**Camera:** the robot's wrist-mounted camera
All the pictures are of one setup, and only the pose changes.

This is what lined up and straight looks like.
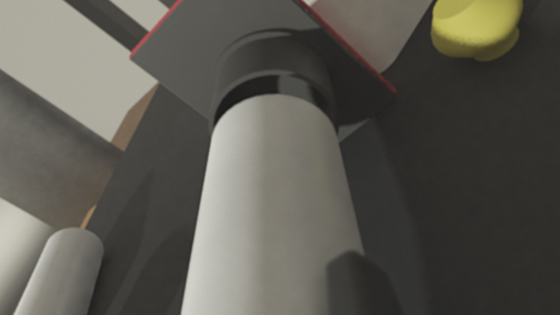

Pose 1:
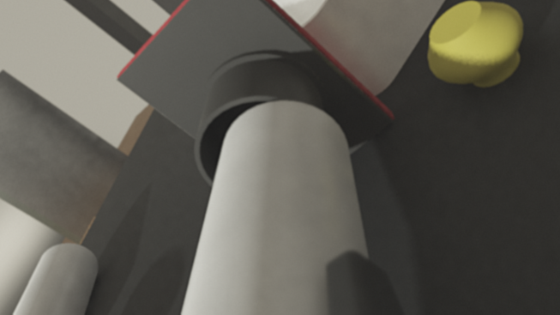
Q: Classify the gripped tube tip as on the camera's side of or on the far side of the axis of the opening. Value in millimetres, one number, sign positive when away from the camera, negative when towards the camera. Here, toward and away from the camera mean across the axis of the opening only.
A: -1.7
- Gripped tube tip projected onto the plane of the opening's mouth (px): x=285, y=150

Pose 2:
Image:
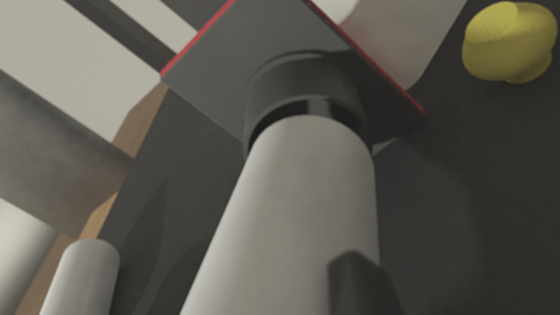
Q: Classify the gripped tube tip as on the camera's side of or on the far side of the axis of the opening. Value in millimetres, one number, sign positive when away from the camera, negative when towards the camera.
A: +0.2
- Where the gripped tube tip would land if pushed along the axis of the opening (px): x=307, y=151
